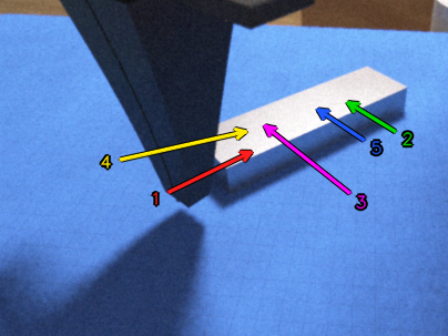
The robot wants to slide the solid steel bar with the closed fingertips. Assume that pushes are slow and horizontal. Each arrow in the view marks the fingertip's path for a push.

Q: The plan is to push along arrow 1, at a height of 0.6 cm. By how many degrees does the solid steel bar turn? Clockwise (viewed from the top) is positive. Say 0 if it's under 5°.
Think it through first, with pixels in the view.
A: The push goes from [169, 191] to [250, 152].
In the view, it goes mostly right.
The center of mass is at [309, 121].
The push's line passes through the center of mass.
Pushing right, through the center of mass, slides it with almost no turn.
Answer: 0
